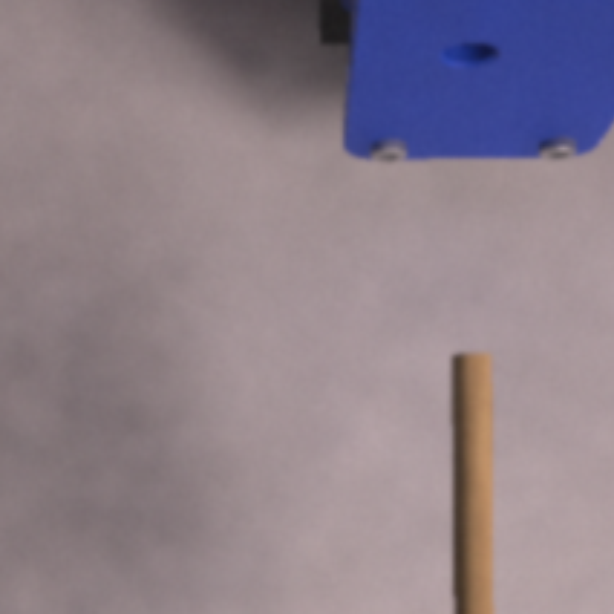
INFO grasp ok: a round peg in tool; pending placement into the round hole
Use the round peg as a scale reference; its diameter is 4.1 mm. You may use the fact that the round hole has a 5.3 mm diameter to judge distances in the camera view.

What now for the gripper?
It's lined up and straight, so slide it straight in.
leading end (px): (471, 356)
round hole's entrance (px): (469, 55)
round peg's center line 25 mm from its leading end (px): (473, 601)
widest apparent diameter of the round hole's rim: 53 px
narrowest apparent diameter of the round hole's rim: 22 px
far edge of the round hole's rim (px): (469, 66)
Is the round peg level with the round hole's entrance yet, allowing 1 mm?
no
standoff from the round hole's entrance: 0.030 m
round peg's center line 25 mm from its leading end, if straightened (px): (473, 601)
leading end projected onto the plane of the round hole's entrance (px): (469, 53)
